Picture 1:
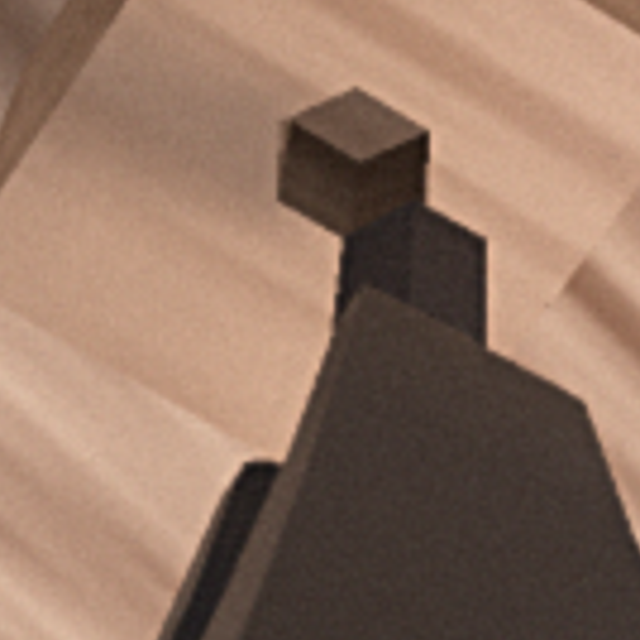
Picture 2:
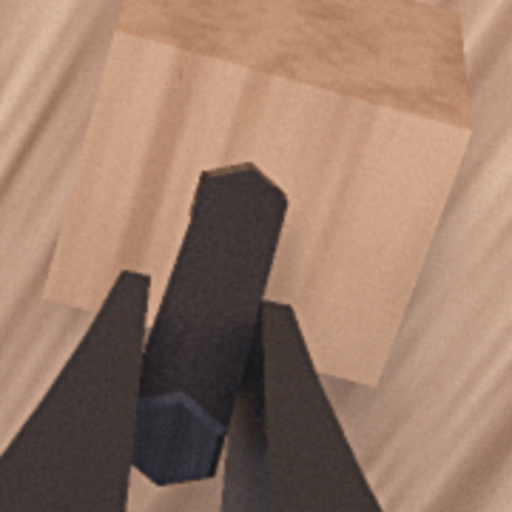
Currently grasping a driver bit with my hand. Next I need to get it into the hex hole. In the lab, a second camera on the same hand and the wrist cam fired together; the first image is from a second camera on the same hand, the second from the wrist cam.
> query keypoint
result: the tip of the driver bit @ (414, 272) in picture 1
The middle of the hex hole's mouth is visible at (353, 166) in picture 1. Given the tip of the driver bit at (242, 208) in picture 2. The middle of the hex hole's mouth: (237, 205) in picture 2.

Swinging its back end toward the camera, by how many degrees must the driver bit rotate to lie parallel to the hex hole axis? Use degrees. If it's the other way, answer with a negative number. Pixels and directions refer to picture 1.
-5
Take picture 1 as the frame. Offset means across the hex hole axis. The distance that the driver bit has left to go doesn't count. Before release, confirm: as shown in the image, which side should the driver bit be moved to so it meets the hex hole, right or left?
Left
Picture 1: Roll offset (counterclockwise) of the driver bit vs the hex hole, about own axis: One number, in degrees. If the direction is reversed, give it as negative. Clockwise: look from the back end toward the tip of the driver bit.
3
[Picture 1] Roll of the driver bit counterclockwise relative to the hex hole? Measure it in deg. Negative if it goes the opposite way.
3
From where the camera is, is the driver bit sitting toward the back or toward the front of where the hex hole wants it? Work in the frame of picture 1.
back
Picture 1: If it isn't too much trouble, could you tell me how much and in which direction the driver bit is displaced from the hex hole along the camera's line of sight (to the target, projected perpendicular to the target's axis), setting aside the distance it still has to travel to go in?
1.7 mm away from the camera
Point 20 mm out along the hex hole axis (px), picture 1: (329, 341)
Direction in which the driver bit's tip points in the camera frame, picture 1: [-0.03, -0.35, 0.94]
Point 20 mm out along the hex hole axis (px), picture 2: (222, 317)
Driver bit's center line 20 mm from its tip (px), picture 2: (204, 328)
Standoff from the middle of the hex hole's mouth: 8.4 mm
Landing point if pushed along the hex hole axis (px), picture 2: (247, 165)
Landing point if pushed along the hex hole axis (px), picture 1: (421, 202)
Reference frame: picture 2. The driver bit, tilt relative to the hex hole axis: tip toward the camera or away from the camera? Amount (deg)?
Toward, 1 deg
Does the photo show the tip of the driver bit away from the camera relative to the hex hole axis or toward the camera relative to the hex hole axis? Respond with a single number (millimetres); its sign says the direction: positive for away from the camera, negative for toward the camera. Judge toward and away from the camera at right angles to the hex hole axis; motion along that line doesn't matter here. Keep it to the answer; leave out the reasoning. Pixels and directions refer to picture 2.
-4.3
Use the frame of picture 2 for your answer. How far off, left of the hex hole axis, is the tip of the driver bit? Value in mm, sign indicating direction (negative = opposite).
-0.4
